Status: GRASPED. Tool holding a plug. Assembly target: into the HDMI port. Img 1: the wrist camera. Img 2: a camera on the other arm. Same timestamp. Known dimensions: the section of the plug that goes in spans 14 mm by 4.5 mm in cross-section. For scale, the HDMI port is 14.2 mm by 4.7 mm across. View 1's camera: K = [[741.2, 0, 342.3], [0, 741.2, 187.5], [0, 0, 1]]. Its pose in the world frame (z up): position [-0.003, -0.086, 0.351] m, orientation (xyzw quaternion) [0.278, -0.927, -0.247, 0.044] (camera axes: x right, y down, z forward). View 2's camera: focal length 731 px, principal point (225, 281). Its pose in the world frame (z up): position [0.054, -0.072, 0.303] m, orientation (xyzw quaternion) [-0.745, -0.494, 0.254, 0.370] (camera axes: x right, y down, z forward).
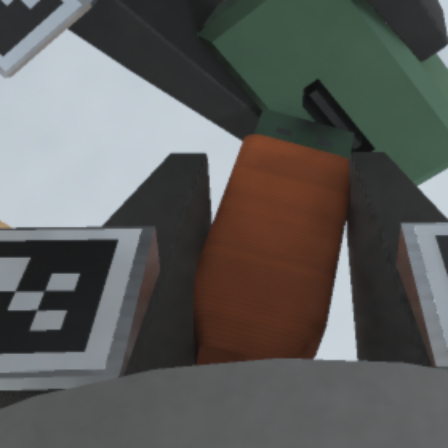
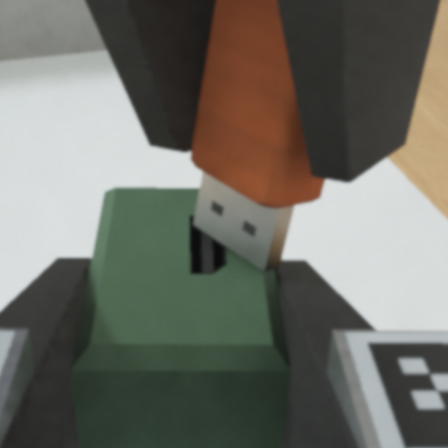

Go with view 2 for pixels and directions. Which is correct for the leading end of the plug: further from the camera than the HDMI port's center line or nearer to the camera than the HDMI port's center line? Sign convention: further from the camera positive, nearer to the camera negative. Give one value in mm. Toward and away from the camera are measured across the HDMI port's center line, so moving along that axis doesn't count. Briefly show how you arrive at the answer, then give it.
View 2: tip at (239, 245), HDMI port at (207, 243)
View 1: tip at (306, 130), HDMI port at (335, 122)
Let g be the gap along the axis, d the offset away from view 2's camera, and s the offset to the right in view 2
s ≈ 4.2 mm
In view 2 it looks -0.2 mm out along the axis: 0.84 g + 0.54 d - 0.01 s = -0.2
In view 1 it looks -4.0 mm across the axis (right is positive): 0.71 d - 0.7 s = -4.0
Solving: g = 0.8 mm, d = -1.5 mm
So: -1.5
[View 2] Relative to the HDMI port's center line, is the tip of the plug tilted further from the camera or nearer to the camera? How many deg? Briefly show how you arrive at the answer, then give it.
If it were straight, the plug would be seen about 57° from end-on
It's seen about 65° from end-on
Its rear end leans 65 - 57 = 8° further from the camera, so its tip points nearer to the camera
So: 8° nearer
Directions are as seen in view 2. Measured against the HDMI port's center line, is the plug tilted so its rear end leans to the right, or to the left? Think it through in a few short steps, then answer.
Tip at (239, 245)
20 mm back along its center line: (271, 94)
If it were straight, that would be at (248, 98)
The difference has a component of 23.6 px to the right
At about 8.64 px/mm, that's 23.6 / 8.64 = 2.7 mm
Its rear end leans asin(2.7 / 20) = 8° that way, so its tip points to the left
So: Right
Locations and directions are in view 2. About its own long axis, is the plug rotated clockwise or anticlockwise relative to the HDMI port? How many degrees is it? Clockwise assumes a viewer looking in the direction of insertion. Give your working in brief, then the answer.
Across its tip, its midline runs from (205, 223) to (276, 270)
Matched to the HDMI port, that would run from (235, 223) to (243, 271)
So it's rolled about 38° anticlockwise
So: 38° anticlockwise
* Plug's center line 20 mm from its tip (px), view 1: (280, 224)
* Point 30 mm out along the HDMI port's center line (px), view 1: (308, 237)
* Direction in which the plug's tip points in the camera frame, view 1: [0.13, -0.67, 0.73]
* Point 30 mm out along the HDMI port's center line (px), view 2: (214, 10)
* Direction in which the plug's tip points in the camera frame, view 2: [-0.18, 0.87, 0.47]
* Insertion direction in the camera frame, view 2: [-0.04, 0.81, 0.59]
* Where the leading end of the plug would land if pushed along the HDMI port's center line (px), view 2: (239, 250)
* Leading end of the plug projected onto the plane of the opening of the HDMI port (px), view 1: (307, 128)
